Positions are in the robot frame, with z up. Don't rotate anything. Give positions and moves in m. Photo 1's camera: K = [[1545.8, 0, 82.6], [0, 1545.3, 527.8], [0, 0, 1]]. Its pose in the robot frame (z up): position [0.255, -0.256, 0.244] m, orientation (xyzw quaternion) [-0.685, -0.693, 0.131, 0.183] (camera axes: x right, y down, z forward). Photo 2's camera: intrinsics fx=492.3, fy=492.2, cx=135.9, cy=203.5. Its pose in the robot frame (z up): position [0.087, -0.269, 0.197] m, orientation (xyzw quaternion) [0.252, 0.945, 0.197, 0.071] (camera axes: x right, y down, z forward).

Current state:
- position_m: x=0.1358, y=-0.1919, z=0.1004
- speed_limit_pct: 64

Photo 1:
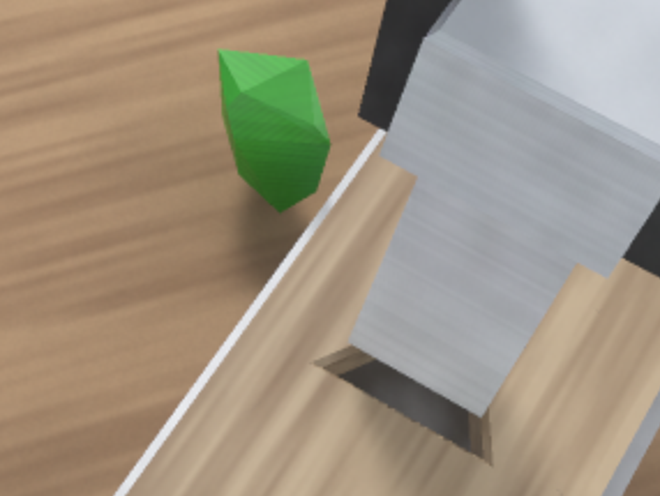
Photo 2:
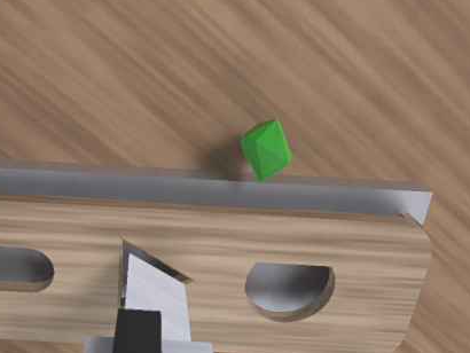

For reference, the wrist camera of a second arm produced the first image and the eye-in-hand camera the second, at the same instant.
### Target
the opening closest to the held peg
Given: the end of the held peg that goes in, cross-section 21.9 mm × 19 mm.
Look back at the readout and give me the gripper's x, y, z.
x=0.1358, y=-0.1919, z=0.1004

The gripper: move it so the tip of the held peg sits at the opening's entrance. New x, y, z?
x=0.1371, y=-0.1917, z=0.0966
